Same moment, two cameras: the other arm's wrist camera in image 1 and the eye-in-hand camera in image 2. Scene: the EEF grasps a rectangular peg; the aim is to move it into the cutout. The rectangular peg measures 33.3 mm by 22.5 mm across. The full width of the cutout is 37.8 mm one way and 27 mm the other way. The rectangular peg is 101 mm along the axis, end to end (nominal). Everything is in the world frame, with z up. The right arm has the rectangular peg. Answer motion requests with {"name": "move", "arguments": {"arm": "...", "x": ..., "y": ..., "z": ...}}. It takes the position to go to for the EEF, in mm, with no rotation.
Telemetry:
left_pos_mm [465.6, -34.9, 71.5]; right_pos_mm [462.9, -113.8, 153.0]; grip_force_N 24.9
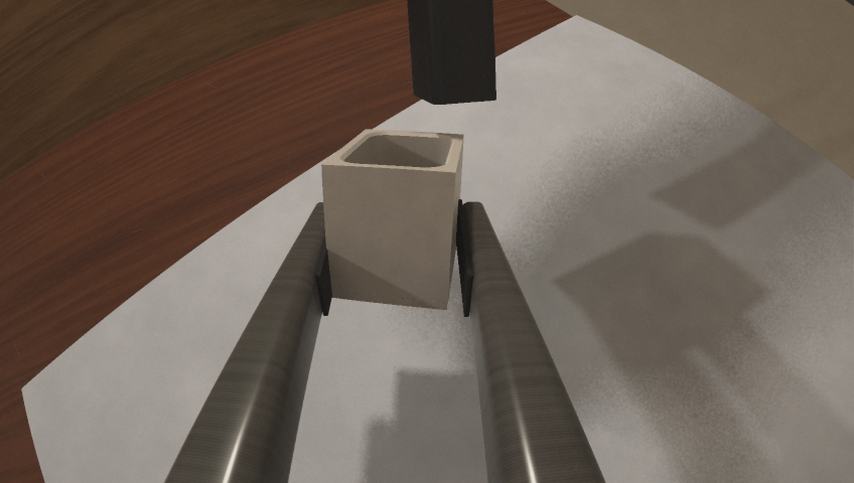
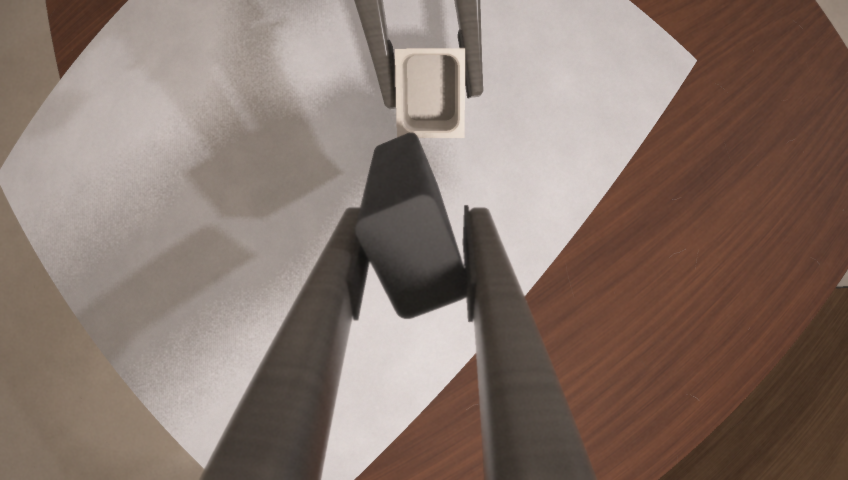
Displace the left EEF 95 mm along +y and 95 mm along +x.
{"name": "move", "arguments": {"arm": "left", "x": 560.6, "y": 60.1, "z": 71.5}}
